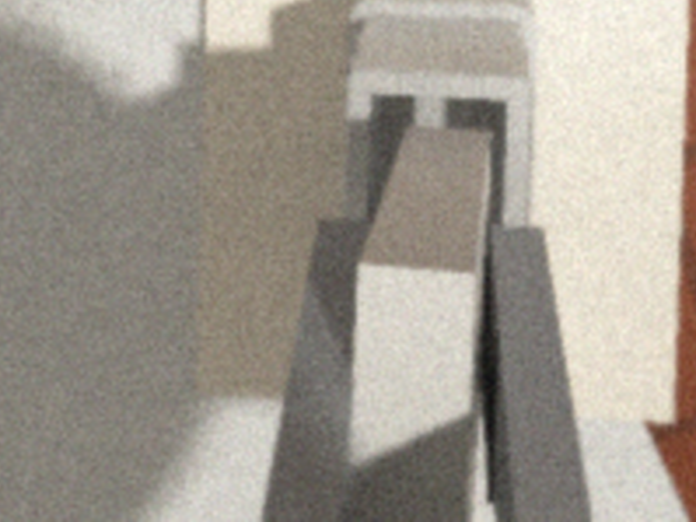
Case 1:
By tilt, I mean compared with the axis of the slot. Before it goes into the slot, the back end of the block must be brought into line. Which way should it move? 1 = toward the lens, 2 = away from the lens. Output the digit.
2
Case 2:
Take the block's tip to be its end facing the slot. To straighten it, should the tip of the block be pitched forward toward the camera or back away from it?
The tip should be pitched forward toward the camera.
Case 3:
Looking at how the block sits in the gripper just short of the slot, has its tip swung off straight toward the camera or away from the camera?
Its tip has swung 7.1° away from the camera.
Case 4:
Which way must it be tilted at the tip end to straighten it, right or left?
left
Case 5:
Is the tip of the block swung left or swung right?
It's swung right.
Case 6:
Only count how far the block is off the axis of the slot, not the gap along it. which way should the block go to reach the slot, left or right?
left
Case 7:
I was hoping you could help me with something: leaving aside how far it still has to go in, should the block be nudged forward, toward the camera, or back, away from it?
back
